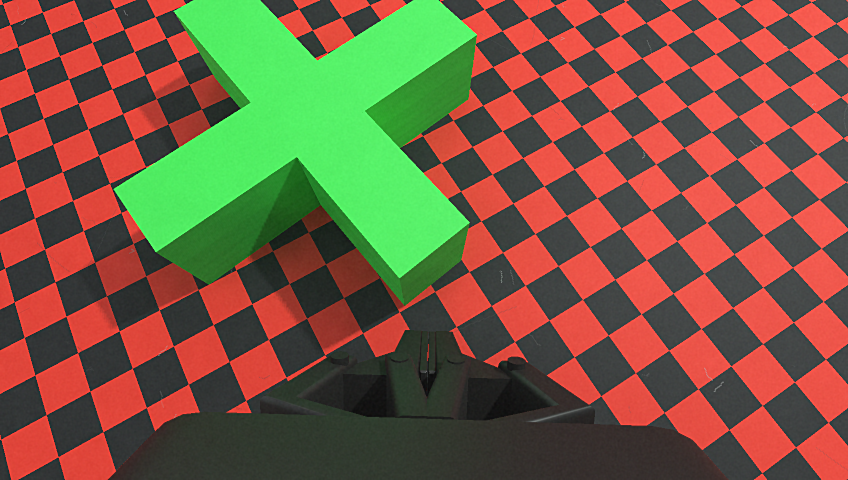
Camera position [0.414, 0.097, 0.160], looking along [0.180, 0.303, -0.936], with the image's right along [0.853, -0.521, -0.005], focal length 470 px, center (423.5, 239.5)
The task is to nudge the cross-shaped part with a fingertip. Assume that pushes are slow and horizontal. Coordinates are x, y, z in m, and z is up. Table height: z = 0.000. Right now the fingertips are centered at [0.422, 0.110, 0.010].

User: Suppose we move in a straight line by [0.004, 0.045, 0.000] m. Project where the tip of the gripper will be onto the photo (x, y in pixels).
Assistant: [368, 242]

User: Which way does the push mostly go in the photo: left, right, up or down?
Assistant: up

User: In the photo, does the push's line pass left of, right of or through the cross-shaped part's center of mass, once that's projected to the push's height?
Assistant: Through it

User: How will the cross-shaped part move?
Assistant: It slides along with almost no turn.

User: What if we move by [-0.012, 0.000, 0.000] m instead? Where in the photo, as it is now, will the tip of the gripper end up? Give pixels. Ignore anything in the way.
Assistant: [393, 384]

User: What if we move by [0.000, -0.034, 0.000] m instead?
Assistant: [490, 468]
